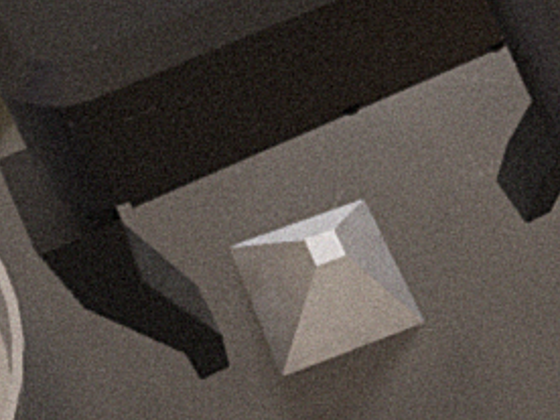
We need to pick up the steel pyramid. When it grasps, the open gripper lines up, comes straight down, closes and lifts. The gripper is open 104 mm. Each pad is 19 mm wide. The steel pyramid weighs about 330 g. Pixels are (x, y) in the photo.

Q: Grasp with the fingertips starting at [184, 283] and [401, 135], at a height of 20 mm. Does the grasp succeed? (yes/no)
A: no
